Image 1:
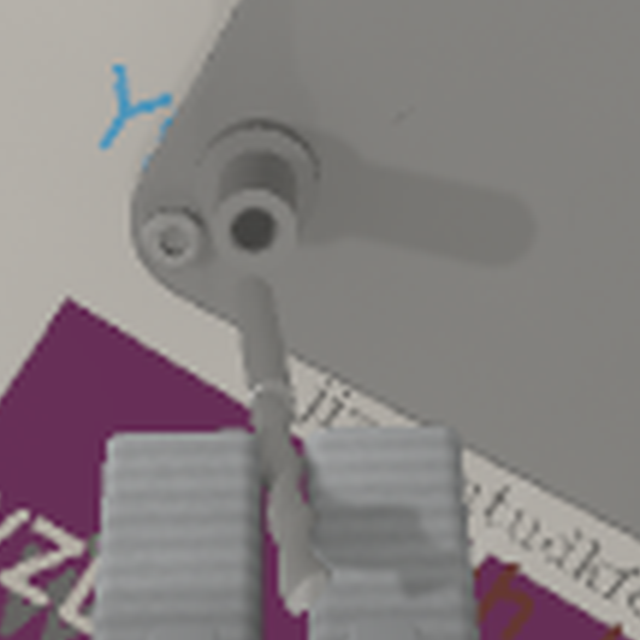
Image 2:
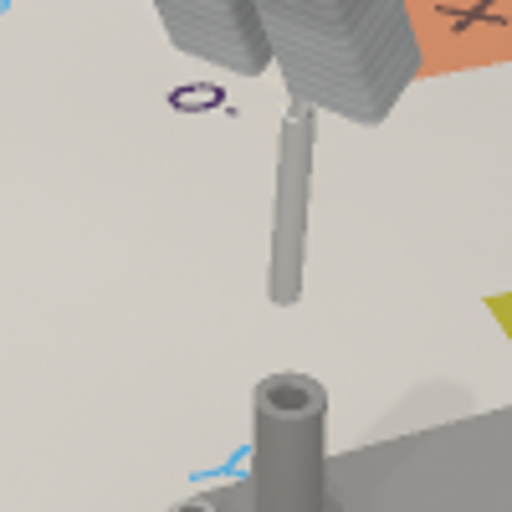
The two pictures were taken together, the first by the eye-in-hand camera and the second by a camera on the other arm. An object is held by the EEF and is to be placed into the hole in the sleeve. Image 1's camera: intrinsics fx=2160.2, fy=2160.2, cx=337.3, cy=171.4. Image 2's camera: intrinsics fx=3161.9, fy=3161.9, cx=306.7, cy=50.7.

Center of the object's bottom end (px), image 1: (252, 293)
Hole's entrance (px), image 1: (254, 231)
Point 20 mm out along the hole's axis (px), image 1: (249, 303)
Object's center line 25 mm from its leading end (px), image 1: (274, 413)
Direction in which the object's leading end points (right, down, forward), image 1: [-0.10, -0.28, 0.95]
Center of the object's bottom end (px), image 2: (283, 297)
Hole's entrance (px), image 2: (289, 395)
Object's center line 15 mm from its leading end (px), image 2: (293, 179)
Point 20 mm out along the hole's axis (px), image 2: (292, 235)
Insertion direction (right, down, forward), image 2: [-0.01, 0.84, 0.55]
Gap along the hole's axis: 13.4 mm
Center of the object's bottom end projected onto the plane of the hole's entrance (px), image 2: (282, 402)
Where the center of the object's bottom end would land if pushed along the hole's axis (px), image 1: (255, 245)
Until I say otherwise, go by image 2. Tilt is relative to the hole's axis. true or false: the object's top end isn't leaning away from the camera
true
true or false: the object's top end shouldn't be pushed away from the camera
false
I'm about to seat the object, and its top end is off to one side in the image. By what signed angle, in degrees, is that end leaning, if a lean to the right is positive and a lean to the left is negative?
3°
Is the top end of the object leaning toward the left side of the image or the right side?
Right side
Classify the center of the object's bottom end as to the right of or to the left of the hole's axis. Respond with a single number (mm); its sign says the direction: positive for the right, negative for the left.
-0.7
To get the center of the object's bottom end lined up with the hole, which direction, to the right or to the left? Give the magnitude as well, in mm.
Right, 0.7 mm
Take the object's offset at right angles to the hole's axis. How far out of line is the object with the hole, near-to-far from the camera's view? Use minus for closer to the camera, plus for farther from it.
-1.1 mm
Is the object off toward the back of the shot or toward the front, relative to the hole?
Toward the front
